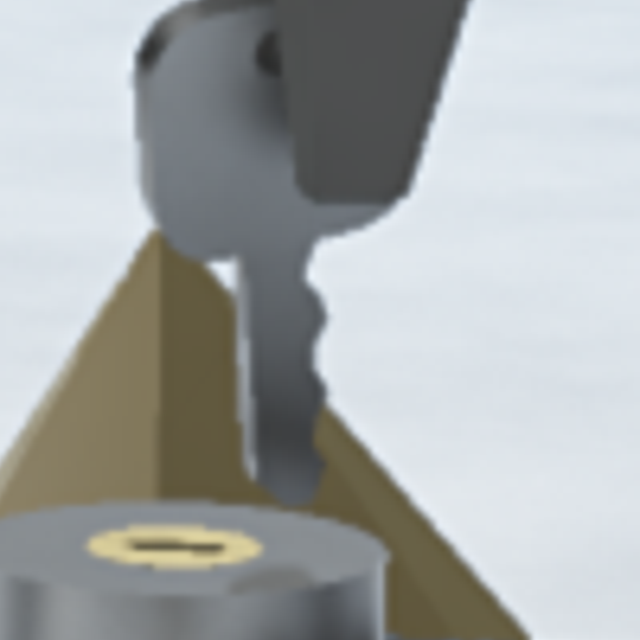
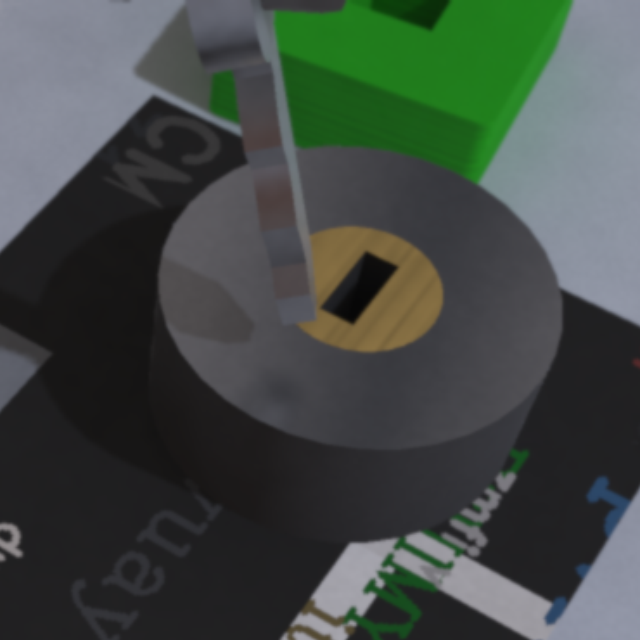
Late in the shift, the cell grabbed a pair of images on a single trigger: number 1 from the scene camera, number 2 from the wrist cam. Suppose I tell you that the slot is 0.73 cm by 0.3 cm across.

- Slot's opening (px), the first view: [174, 547]
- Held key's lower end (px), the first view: [294, 496]
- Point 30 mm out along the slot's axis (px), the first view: [184, 142]
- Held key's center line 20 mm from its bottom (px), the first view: [283, 259]
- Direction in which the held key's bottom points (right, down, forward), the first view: [-0.01, 0.86, 0.52]
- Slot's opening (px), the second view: [359, 287]
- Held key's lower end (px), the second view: [299, 314]
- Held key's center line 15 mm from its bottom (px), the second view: [265, 124]
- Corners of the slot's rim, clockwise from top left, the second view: [365, 250], [399, 267], [353, 325], [319, 308]
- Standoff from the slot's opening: 4 mm
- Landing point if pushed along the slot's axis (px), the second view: [290, 355]
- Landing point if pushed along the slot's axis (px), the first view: [293, 556]
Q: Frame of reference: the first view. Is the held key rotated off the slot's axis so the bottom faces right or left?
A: Right
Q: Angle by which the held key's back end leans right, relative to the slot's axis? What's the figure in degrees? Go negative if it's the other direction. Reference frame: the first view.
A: -4
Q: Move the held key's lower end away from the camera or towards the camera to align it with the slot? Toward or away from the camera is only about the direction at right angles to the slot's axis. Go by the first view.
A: Away
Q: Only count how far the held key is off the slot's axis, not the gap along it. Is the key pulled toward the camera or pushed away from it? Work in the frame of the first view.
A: pulled
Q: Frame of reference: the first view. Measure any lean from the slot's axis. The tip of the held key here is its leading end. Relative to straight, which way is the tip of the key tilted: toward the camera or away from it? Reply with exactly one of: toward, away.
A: away
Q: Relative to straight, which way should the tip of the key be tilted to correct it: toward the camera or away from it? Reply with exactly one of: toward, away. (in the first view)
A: toward
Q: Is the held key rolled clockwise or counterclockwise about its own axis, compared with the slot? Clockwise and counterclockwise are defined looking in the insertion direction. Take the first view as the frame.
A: Counterclockwise
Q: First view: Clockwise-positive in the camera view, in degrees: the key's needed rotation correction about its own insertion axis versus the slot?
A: 29°
